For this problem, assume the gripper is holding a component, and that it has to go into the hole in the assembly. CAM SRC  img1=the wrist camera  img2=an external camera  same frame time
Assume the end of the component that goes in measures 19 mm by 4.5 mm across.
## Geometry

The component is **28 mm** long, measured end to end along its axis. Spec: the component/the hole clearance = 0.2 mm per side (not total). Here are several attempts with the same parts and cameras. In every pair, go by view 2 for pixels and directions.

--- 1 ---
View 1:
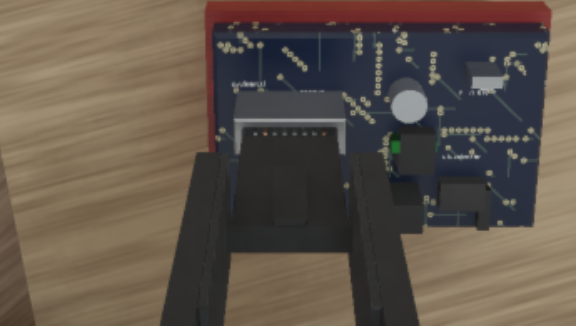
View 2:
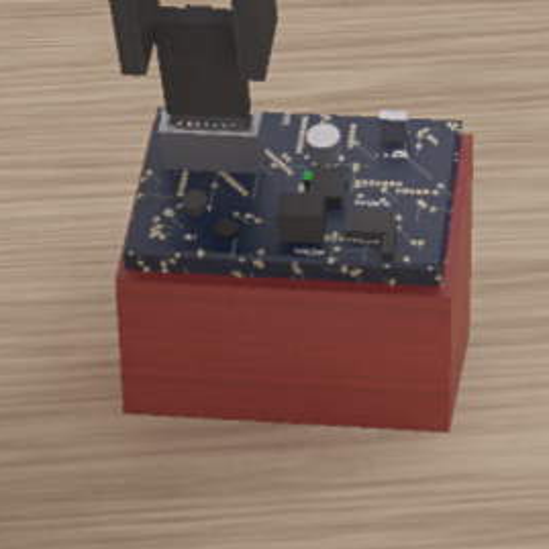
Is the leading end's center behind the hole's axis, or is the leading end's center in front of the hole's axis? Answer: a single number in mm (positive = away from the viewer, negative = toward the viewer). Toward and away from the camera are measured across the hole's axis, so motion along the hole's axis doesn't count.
0
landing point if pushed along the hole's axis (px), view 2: (210, 120)
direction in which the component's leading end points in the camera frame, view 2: [0.05, 0.60, 0.80]

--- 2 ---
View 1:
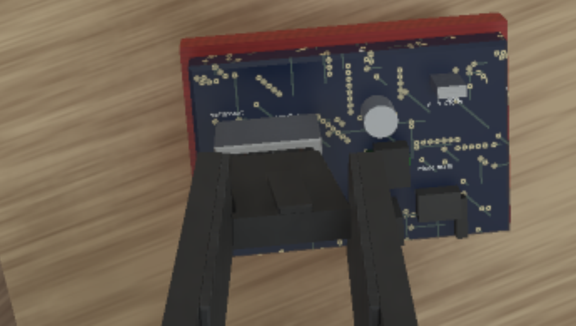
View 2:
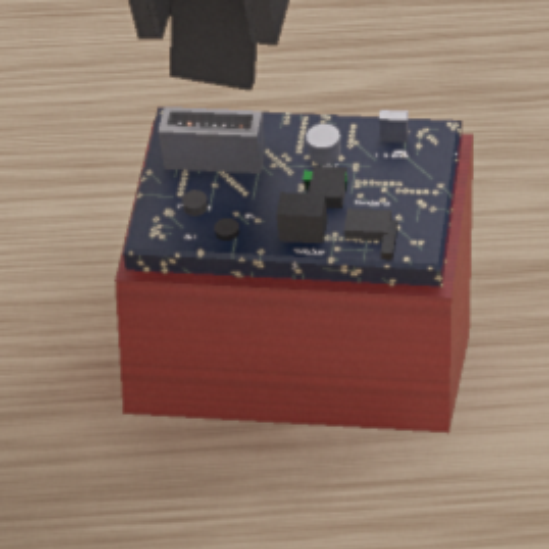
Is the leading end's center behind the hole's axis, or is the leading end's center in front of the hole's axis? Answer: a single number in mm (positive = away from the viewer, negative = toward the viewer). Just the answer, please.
4
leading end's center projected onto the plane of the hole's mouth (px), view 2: (216, 107)
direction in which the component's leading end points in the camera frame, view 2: [-0.07, 0.68, 0.73]
